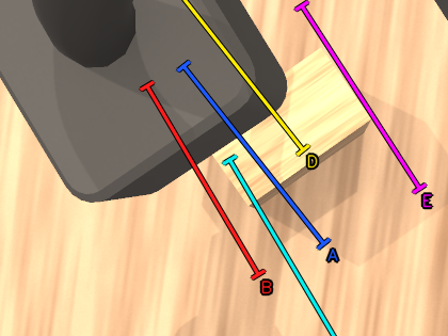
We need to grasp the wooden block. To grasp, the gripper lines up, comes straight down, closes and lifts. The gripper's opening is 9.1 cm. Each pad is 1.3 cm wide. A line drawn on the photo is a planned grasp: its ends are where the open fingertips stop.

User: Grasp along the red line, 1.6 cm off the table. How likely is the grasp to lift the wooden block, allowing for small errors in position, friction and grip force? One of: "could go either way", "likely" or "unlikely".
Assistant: unlikely
